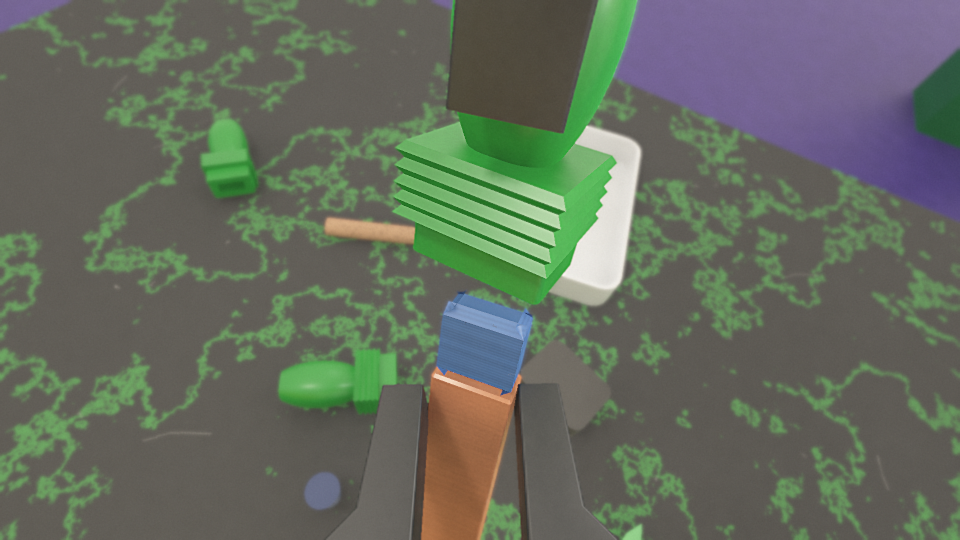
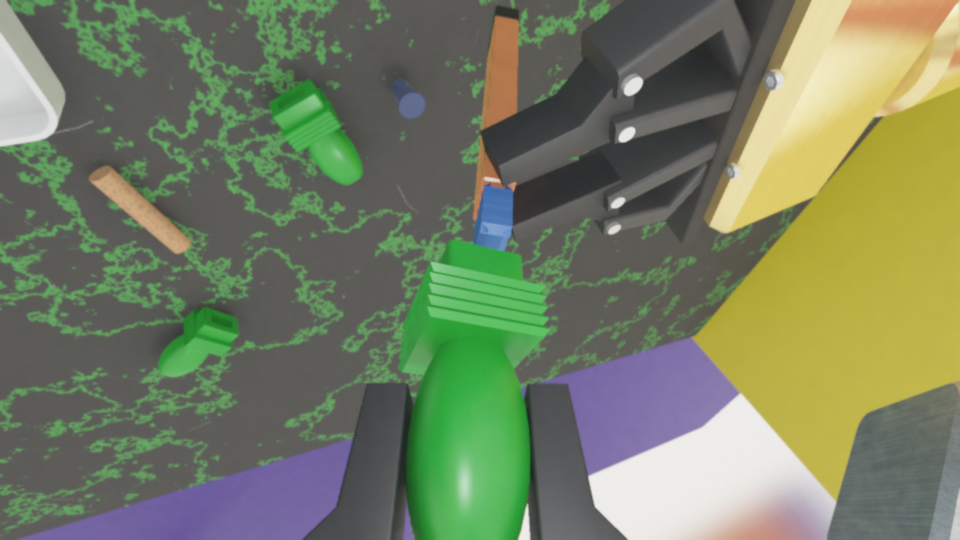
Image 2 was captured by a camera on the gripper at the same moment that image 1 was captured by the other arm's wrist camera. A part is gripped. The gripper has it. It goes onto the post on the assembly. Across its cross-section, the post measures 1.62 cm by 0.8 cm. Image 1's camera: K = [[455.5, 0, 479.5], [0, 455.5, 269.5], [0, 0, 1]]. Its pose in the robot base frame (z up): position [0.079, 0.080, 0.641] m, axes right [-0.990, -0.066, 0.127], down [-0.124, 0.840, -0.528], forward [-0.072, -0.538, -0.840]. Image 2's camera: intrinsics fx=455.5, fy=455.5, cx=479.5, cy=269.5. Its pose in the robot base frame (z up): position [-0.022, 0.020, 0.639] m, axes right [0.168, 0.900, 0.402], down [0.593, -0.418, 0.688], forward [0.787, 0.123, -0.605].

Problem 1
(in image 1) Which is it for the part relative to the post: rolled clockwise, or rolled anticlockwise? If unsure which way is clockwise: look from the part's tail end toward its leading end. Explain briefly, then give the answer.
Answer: Across its leading end, its midline runs from [437, 232] to [555, 284]
Matched to the post, that would run from [431, 237] to [559, 278]
So it's rolled about 10° clockwise
So: Clockwise
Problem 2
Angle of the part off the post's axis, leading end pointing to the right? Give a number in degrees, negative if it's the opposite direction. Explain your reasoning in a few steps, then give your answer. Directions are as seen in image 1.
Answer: Leading end at [493, 257]
20 mm back along its center line: [513, 158]
If it were straight, that would be at [511, 155]
The difference has a component of 1.9 px to the right
At about 5.88 px/mm, that's 1.9 / 5.88 = 0.3 mm
Its tail end leans asin(0.3 / 20) = 1° that way, so its leading end points to the left
So: -1
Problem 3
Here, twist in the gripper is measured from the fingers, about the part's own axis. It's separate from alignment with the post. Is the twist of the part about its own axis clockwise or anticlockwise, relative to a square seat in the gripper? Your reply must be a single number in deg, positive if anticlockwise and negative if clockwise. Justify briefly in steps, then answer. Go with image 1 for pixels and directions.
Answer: Across its leading end, its midline runs from [437, 232] to [555, 284]
Square in the fingers, that would run from [427, 241] to [560, 272]
So it's rolled about 19° clockwise
So: -19
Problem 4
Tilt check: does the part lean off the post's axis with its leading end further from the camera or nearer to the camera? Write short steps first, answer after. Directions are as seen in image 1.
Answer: If it were straight, the part would be seen about 62° from end-on
It's seen about 58° from end-on
Its tail end leans 62 - 58 = 4° nearer to the camera, so its leading end points further from the camera
So: Further
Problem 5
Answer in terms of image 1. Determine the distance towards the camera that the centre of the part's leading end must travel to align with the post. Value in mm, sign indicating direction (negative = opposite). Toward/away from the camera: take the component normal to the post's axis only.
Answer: 5.1
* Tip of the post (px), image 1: [490, 307]
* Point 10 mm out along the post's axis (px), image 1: [498, 262]
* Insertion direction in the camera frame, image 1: [-0.14, 0.86, 0.50]
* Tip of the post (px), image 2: [490, 250]
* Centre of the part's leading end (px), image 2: [469, 278]
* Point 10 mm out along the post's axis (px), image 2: [488, 281]
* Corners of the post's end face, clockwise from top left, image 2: [481, 228], [511, 233], [498, 269], [472, 265]
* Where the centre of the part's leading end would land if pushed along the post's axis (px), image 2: [471, 252]
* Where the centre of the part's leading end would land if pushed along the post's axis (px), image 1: [487, 292]
